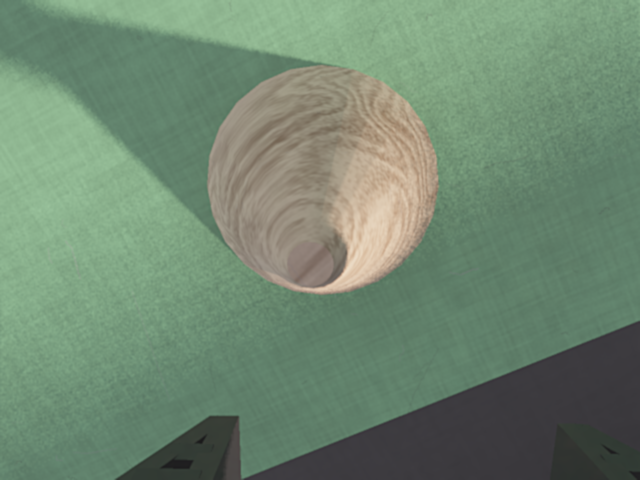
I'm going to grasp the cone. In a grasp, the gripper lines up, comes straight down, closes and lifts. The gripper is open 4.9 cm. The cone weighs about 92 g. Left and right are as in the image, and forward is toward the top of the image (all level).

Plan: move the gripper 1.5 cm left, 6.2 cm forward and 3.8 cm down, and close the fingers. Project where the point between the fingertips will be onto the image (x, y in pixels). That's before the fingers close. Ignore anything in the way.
(310, 62)

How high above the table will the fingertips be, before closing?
7.3 cm

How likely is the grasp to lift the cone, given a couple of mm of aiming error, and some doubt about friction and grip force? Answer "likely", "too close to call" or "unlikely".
unlikely
